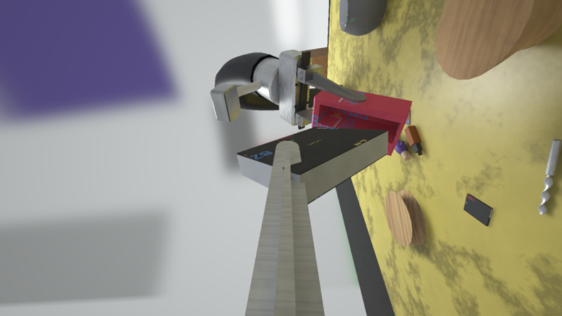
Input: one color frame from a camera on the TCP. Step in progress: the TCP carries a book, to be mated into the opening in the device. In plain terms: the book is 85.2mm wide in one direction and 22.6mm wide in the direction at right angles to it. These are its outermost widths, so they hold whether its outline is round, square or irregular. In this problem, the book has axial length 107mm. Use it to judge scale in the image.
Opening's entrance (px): (354, 123)
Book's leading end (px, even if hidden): (346, 138)
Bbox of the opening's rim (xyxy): [317, 104, 401, 143]
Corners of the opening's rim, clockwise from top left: (319, 104), (401, 123), (392, 143), (317, 123)
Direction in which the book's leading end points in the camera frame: [0.78, -0.32, 0.55]
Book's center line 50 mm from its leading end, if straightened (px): (328, 164)
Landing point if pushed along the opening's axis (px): (353, 127)
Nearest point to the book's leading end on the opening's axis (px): (347, 134)
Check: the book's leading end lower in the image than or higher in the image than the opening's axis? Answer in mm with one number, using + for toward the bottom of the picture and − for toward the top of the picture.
5.1
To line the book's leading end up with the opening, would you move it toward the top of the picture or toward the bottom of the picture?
Up
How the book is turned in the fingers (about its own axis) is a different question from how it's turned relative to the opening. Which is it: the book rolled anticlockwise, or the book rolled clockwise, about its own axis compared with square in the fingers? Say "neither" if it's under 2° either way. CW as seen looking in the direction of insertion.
Anticlockwise
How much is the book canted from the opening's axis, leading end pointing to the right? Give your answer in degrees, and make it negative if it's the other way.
19
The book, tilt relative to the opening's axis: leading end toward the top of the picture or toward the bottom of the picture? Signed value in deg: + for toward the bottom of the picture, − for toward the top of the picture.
6
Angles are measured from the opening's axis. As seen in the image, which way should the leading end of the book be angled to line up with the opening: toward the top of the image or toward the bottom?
top
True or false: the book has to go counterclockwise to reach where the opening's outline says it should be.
False.
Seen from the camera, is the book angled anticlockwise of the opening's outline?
Yes
